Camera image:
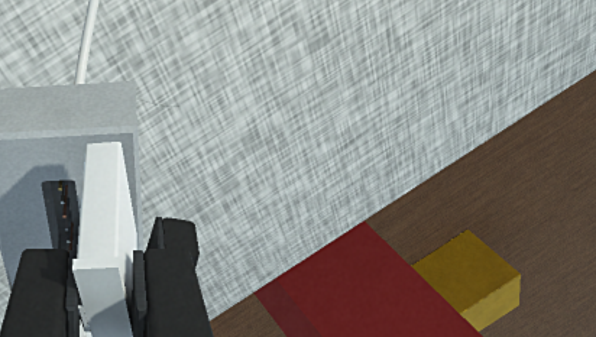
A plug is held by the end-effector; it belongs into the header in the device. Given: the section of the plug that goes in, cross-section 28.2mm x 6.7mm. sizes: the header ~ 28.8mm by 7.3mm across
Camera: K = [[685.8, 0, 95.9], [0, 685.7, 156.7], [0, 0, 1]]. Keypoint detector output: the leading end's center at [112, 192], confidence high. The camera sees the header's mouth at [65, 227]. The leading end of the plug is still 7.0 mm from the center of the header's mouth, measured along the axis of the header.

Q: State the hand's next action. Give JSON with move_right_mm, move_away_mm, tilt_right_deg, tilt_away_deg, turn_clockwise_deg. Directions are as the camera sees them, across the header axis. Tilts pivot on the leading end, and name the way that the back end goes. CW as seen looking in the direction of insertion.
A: {"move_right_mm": -9.8, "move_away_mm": 18.0, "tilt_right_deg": 2, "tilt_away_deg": -5, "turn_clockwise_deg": 4}
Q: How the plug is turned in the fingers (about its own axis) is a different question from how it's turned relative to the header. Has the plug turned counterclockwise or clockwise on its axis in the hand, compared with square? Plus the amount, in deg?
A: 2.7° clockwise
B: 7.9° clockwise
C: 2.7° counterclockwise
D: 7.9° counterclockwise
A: D
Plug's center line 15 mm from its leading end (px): [110, 253]
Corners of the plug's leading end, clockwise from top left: [85, 142], [120, 140], [137, 234], [105, 236]
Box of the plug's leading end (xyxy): [85, 140, 137, 236]
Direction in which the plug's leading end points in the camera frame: [0.04, -0.71, 0.70]
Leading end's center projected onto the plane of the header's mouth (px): [112, 169]
